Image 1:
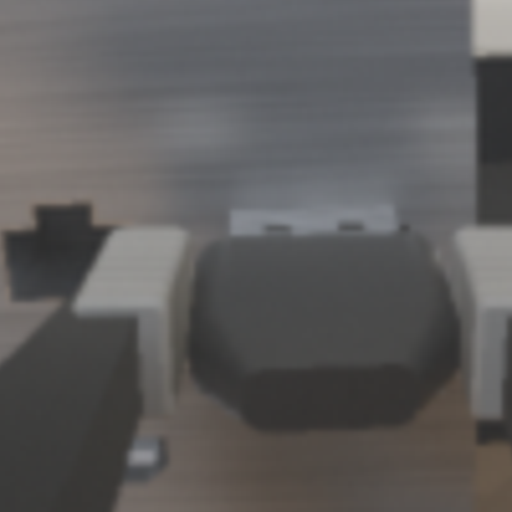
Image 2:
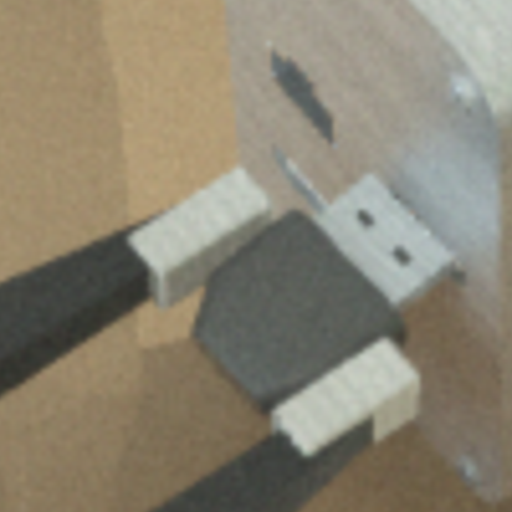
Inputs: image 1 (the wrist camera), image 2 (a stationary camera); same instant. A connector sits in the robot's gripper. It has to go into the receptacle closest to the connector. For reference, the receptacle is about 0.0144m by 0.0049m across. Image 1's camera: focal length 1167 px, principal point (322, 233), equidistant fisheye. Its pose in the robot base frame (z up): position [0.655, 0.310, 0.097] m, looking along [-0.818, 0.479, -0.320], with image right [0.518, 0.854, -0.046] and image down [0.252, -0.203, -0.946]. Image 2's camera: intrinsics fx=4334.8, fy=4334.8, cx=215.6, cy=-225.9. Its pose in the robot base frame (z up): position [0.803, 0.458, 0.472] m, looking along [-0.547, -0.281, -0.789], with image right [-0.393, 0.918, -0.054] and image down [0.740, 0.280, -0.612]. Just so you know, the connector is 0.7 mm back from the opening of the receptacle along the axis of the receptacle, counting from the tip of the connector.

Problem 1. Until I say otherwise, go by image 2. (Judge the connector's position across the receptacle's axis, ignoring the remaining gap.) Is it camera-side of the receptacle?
Yes.
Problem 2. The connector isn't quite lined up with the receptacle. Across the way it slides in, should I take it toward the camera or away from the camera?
away
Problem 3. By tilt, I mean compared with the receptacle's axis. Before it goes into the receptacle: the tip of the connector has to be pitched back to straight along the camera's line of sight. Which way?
Away from the lens
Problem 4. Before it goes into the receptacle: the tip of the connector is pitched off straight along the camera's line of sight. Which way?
Toward the lens
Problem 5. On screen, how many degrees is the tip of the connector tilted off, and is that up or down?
6.0°, up
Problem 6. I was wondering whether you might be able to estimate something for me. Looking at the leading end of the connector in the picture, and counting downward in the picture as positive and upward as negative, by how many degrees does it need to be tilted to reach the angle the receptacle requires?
+6.0°
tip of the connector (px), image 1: (311, 230)
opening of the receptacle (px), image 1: (328, 253)
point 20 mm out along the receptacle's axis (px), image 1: (327, 346)
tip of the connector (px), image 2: (414, 222)
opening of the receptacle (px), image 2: (427, 239)
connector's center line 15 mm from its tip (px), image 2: (310, 306)
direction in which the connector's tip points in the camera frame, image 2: [0.77, -0.58, 0.26]
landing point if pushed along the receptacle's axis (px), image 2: (419, 219)
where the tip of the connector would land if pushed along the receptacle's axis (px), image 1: (312, 227)
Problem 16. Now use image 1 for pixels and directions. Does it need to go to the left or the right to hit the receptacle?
right
